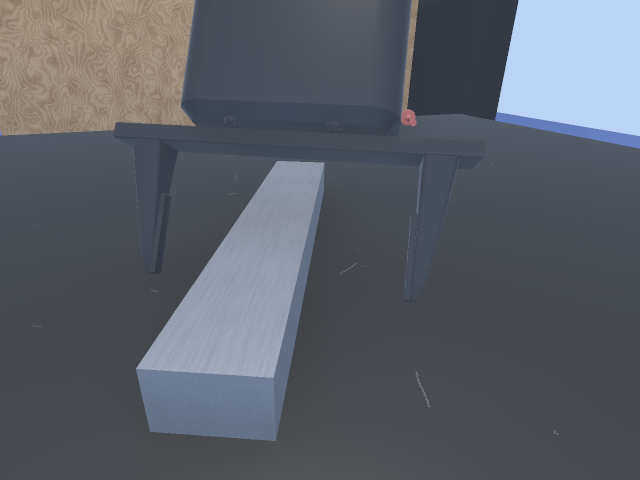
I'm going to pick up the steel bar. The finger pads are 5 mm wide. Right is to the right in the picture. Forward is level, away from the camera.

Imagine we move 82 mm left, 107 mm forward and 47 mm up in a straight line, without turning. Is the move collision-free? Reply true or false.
true
